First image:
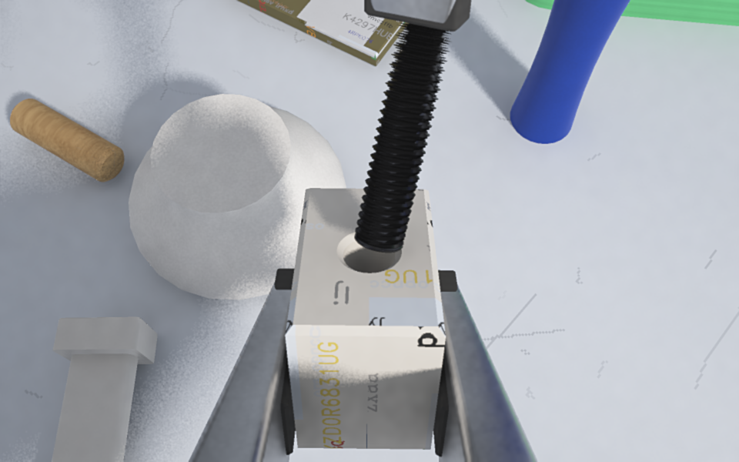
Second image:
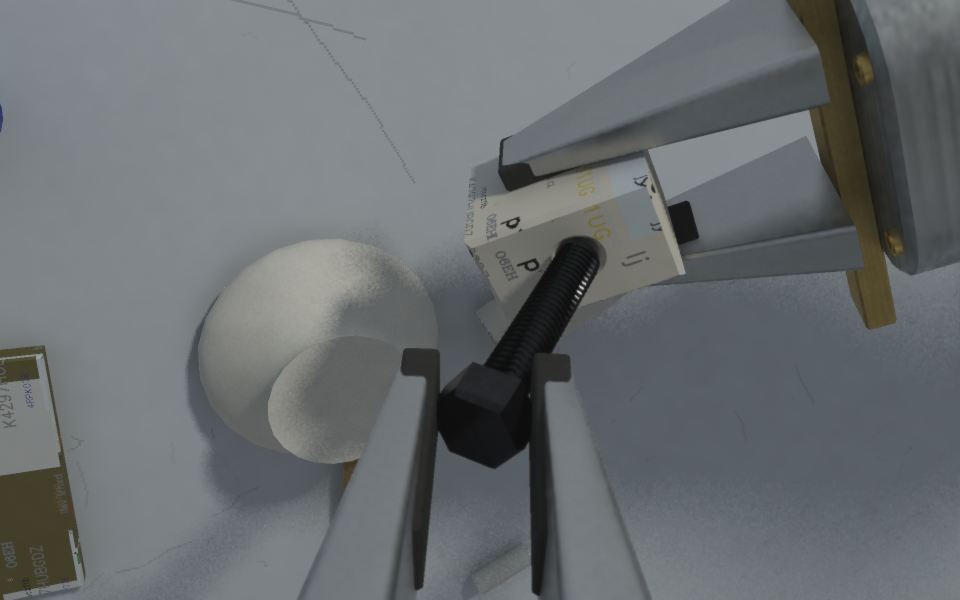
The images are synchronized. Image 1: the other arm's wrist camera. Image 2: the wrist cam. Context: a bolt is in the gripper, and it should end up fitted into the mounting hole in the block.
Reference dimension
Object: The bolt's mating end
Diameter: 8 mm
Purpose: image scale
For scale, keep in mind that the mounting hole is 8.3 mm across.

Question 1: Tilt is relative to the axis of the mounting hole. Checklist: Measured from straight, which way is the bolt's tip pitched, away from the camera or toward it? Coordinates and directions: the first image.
The tip is pitched 19° toward the camera.
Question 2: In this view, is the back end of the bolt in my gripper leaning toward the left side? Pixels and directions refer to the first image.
No
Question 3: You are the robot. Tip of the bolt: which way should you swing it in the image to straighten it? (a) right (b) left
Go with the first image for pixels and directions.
a
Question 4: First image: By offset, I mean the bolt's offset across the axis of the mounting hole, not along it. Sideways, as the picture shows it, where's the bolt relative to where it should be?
Too far right
